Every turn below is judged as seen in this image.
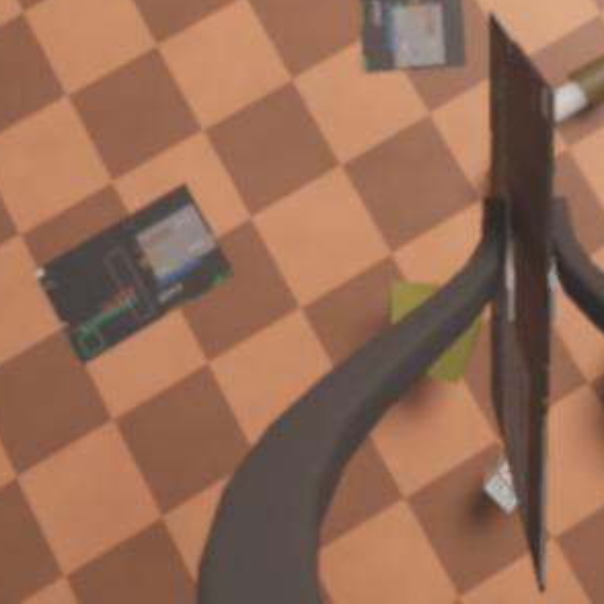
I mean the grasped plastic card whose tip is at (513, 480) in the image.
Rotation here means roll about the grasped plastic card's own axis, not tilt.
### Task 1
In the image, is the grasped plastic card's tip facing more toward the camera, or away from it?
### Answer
Away
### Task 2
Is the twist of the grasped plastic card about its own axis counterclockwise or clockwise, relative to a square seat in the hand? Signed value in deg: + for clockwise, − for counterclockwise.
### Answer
-9.1
